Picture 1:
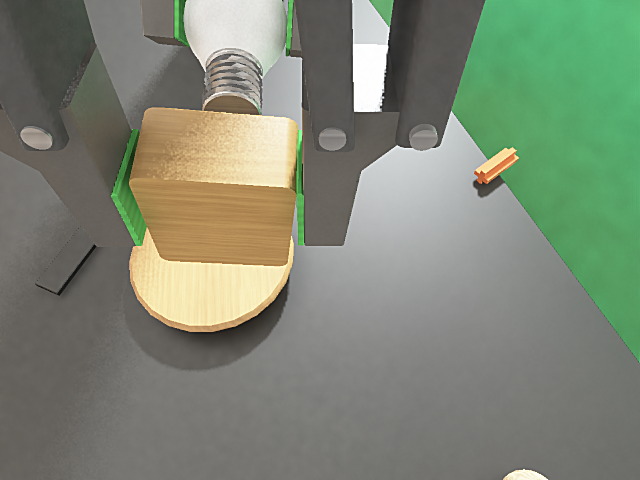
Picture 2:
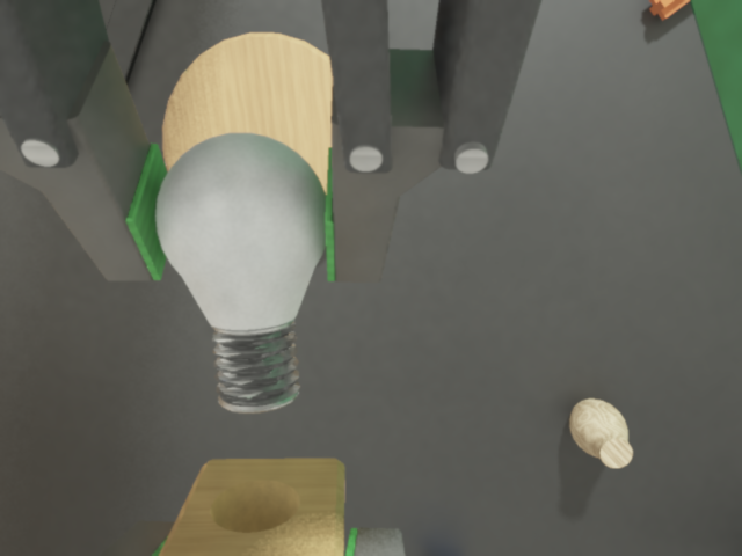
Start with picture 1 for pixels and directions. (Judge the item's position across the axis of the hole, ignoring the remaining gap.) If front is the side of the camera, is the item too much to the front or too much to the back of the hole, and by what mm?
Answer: Too much to the back, 6.3 mm.
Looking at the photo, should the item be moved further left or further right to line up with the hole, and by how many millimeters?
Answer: Further left, 1.1 mm
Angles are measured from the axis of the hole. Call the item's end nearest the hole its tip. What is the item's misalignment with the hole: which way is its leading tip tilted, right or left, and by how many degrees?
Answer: Right, 3 degrees
